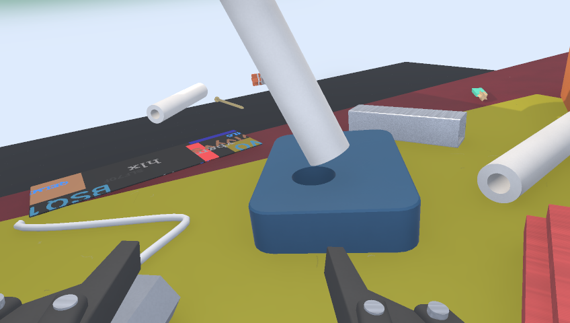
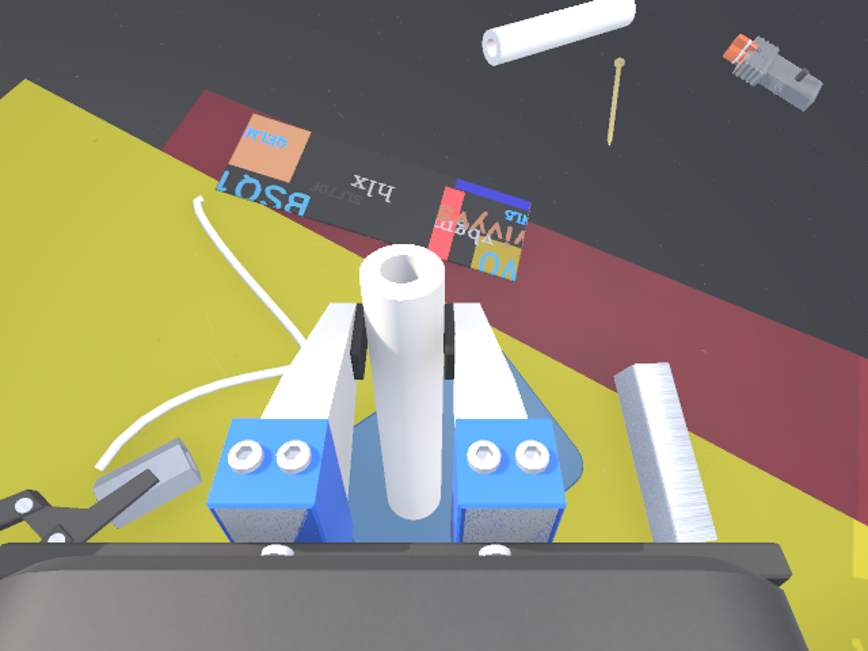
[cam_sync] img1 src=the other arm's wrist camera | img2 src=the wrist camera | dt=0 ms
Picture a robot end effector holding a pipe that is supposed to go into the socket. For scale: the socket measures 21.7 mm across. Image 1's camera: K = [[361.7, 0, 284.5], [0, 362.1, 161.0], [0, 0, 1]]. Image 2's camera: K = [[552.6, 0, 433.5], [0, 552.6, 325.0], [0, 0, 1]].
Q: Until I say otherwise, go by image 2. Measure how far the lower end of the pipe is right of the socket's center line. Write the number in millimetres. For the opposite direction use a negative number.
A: -0.7

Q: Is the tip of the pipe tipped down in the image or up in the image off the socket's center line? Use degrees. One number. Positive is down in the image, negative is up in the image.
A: 22

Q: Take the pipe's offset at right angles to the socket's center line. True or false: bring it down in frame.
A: False

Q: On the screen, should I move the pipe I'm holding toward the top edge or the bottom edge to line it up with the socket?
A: top

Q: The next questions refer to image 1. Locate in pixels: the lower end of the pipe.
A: (329, 154)

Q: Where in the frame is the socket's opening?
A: (313, 175)

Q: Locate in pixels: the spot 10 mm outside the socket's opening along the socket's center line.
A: (312, 156)

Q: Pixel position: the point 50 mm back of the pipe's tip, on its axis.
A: (276, 54)

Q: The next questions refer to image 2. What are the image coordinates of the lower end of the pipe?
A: (414, 494)

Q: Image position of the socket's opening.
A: (411, 468)

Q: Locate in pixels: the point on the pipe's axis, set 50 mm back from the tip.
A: (410, 417)

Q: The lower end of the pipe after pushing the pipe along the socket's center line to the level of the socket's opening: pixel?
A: (409, 497)

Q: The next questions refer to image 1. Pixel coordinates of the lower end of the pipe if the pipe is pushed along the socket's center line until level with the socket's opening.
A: (331, 181)

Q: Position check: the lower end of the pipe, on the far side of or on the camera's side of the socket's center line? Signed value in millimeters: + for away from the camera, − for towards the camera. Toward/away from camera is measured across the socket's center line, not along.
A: -7.6

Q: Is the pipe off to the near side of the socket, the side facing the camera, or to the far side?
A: near
